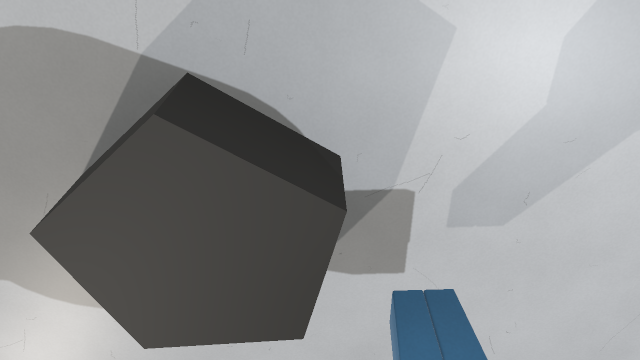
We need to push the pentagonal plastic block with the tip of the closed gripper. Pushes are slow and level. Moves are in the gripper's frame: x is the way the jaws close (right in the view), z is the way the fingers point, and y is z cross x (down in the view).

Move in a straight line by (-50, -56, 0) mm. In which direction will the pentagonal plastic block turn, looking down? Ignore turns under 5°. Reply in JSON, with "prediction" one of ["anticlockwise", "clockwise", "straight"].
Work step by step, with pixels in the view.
The push goes from (420, 306) to (229, 147).
In the view, it goes mostly left.
The center of mass is at (209, 228). Projected to the push's height, it's at (205, 239).
The push's line passes above the center of mass.
Pushing left, above the center of mass, turns it counterclockwise.
Answer: {"prediction": "anticlockwise"}

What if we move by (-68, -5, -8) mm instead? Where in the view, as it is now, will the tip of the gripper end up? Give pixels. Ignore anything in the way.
(187, 323)

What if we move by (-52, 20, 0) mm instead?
(257, 354)
